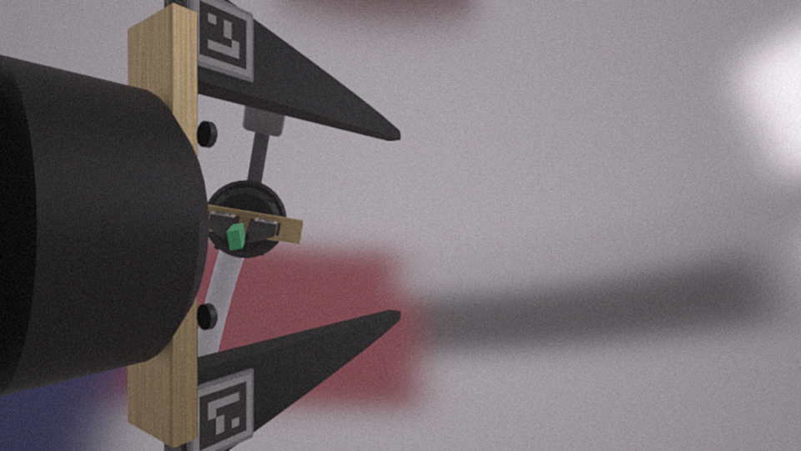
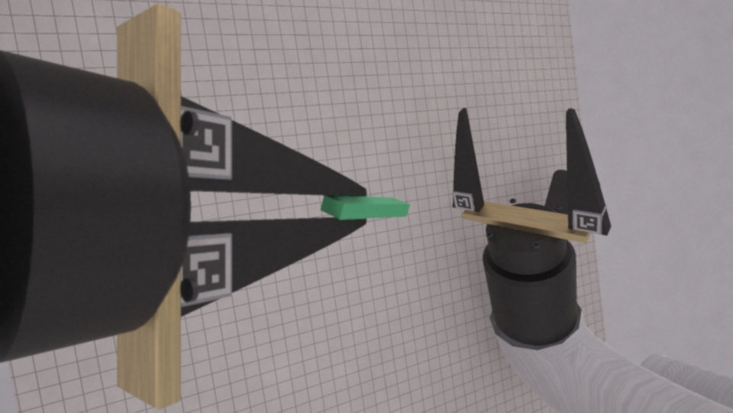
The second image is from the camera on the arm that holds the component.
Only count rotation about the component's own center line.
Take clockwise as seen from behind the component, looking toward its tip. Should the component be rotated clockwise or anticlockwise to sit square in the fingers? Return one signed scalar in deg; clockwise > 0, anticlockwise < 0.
-19
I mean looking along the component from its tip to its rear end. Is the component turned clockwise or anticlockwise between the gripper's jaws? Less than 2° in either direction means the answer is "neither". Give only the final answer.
Anticlockwise
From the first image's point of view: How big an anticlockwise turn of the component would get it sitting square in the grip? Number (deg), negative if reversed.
-19
